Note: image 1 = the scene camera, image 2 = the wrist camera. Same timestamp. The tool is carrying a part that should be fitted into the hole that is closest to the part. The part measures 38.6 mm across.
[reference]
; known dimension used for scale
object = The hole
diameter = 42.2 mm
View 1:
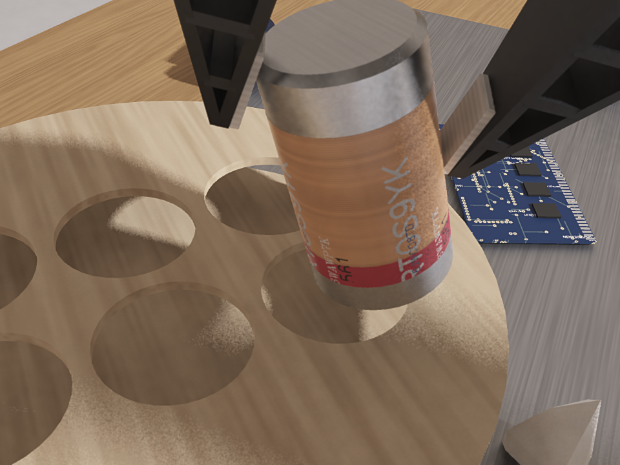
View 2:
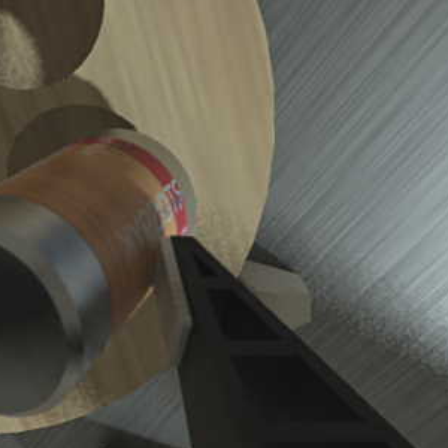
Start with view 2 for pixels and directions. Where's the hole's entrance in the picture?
(79, 182)
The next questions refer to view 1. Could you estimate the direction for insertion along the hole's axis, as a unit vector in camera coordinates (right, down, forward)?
[-0.04, 0.76, 0.65]
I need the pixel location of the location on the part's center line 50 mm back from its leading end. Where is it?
(351, 108)
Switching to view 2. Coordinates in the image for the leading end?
(122, 203)
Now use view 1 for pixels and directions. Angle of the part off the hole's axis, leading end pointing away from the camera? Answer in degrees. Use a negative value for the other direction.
2
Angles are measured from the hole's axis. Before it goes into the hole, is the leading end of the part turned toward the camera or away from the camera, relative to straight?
away
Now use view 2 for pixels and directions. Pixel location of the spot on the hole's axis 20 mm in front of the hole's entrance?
(65, 210)
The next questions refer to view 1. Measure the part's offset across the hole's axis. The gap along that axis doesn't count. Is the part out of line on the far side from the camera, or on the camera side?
On the far side from the camera, 2.0 mm.
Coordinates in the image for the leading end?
(382, 262)
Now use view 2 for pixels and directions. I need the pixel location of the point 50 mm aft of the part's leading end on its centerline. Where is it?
(28, 282)
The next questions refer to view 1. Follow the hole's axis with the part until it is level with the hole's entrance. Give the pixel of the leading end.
(379, 287)
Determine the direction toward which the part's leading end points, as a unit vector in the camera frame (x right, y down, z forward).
[0.21, 0.74, 0.64]
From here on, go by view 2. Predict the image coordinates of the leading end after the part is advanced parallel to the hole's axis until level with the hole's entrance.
(126, 189)
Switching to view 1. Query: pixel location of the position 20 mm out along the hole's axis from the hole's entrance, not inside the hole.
(340, 233)
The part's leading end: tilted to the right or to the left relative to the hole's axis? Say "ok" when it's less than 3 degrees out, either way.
right
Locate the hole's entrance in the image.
(335, 286)
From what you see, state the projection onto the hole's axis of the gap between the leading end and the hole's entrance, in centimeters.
0.96 cm
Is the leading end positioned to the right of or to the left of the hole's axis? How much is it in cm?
right, 1.25 cm
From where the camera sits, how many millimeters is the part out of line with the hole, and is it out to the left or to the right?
12.5 mm, to the right
